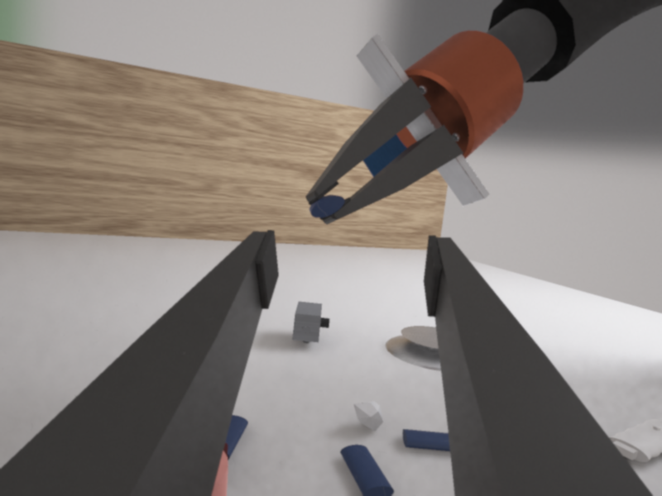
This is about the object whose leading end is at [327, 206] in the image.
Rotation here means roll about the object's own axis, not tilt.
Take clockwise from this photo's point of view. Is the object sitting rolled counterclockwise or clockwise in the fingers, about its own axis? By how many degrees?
Clockwise, 12°

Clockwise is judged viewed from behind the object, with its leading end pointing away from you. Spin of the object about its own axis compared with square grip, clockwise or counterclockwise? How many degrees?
Counterclockwise, 12°

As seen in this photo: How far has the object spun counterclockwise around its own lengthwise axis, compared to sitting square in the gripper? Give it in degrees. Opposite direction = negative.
-12
